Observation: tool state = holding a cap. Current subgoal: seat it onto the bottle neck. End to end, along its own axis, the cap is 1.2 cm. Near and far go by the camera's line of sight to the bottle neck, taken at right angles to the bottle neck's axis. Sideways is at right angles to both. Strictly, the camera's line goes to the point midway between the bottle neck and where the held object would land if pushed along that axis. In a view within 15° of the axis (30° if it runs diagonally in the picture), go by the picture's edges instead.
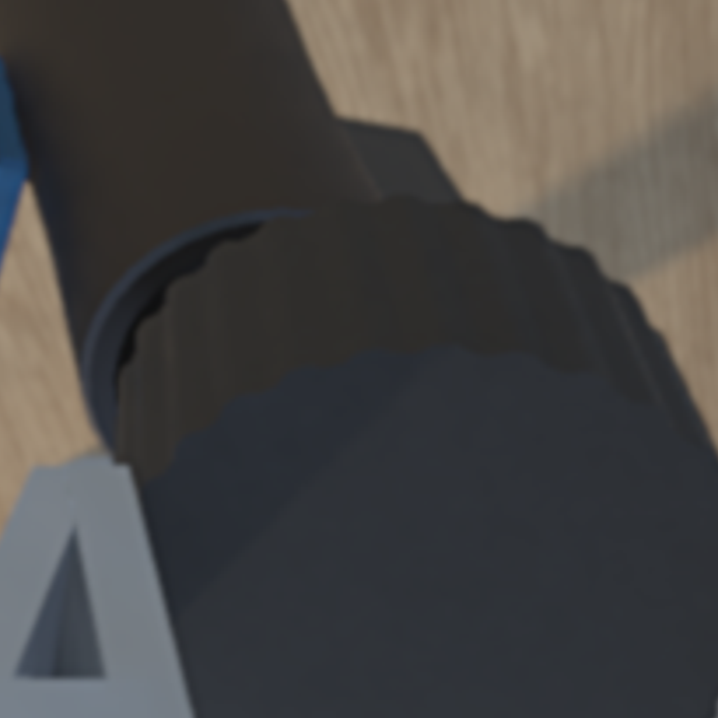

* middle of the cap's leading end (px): [391, 432]
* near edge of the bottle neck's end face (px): [202, 228]
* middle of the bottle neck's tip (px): [265, 373]
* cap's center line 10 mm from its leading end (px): [423, 579]
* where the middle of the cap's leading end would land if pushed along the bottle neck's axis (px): [342, 329]
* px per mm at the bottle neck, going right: 19.1
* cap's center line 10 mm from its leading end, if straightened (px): [460, 579]
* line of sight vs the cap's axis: 38°
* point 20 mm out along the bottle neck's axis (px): [374, 655]
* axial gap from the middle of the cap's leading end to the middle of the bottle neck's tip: 8 mm

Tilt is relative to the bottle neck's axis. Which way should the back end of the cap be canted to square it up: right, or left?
It should be canted right.

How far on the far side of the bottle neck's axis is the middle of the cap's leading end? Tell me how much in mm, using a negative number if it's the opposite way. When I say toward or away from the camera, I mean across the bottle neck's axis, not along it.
-1
